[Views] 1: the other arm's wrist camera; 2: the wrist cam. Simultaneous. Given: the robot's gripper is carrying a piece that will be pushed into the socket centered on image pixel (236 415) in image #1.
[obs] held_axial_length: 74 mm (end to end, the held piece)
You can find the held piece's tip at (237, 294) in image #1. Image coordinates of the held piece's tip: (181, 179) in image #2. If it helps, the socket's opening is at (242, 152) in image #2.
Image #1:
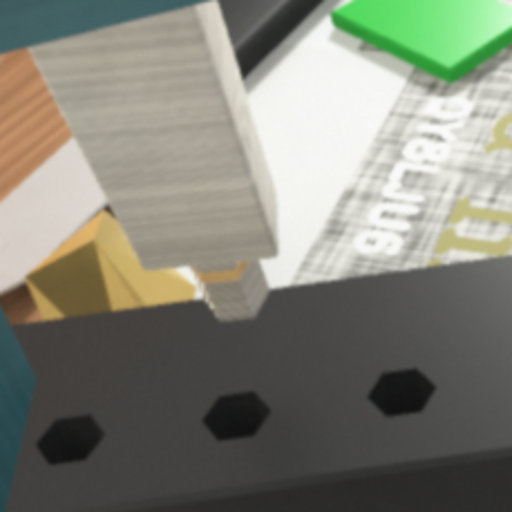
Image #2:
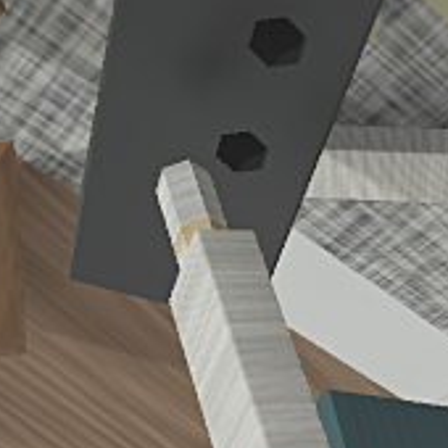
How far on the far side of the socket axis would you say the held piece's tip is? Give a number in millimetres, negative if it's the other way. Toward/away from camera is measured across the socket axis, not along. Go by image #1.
6.8
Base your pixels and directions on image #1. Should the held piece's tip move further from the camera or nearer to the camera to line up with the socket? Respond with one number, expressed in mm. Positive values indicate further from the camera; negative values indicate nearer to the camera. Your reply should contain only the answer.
-6.8
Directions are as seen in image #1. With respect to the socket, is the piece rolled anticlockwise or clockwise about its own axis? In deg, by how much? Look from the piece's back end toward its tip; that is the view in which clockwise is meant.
Clockwise, 2.5°
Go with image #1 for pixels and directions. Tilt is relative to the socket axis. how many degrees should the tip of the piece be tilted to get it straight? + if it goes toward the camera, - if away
+20.9°
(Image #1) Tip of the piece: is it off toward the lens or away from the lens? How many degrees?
Away from the lens, 20.9°
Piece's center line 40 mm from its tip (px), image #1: (150, 83)
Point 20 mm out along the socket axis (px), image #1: (197, 277)
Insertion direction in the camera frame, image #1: [0.09, 0.76, 0.65]
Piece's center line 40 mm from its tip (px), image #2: (267, 442)
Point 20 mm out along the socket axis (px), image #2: (226, 260)
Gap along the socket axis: 10.5 mm
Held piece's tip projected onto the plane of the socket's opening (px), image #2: (191, 124)
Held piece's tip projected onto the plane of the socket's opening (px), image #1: (255, 363)
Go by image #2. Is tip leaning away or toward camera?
toward
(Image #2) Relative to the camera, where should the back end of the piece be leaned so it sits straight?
Toward the camera
